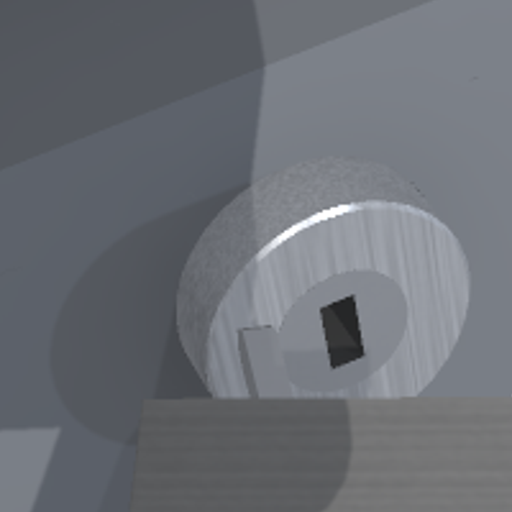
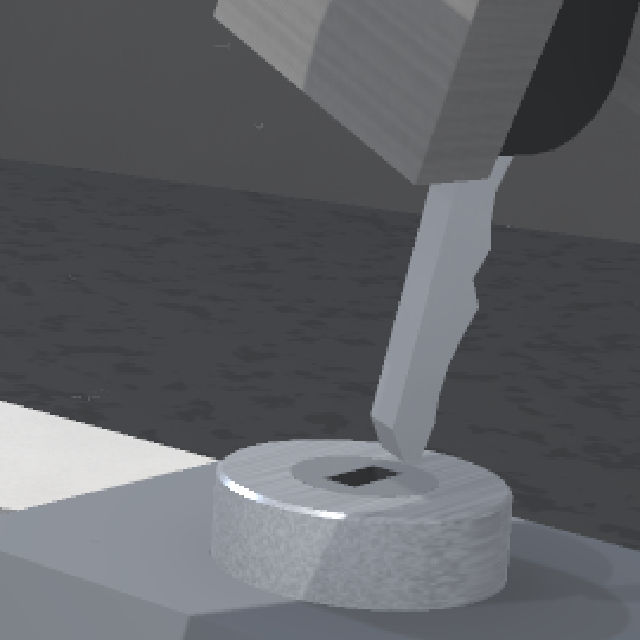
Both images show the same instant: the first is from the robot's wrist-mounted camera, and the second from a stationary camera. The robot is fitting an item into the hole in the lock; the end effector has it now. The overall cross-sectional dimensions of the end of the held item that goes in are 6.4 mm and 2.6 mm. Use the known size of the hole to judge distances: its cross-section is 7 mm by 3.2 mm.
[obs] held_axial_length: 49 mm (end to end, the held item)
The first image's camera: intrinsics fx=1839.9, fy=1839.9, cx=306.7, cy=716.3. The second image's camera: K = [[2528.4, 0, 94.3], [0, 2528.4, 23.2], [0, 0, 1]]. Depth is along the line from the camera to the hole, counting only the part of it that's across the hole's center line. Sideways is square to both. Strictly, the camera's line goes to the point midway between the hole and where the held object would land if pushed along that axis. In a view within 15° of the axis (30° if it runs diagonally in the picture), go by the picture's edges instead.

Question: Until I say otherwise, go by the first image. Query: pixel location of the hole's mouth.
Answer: [342, 332]

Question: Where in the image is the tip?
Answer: [253, 336]

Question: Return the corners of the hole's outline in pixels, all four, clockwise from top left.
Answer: [319, 308], [353, 293], [364, 356], [331, 369]

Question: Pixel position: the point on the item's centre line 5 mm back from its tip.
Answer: [263, 377]

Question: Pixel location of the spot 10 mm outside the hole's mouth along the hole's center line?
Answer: [391, 402]

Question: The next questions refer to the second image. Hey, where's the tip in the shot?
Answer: [400, 453]

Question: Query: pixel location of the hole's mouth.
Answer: [364, 476]

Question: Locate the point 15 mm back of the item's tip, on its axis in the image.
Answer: [447, 278]

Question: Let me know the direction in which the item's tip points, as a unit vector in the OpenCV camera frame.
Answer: [-0.21, 0.95, 0.24]

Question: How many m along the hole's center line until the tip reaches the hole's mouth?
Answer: 0.0052 m

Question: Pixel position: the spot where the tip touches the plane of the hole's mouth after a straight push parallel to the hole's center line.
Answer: [396, 517]

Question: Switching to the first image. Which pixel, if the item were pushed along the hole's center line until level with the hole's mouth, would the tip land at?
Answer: [229, 299]

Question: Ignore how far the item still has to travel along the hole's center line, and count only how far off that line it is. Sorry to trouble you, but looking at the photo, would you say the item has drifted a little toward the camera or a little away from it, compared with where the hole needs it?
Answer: toward

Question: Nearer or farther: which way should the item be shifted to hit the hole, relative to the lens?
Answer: Farther

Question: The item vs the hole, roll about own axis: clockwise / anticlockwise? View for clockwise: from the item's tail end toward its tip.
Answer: Clockwise

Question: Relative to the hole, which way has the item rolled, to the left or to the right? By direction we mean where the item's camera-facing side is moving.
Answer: Right

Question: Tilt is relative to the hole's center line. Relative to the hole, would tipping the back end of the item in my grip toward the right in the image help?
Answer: Yes

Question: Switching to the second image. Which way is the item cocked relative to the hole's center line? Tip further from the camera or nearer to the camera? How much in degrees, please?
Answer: 8.0° further

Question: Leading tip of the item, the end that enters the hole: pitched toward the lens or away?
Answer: Away
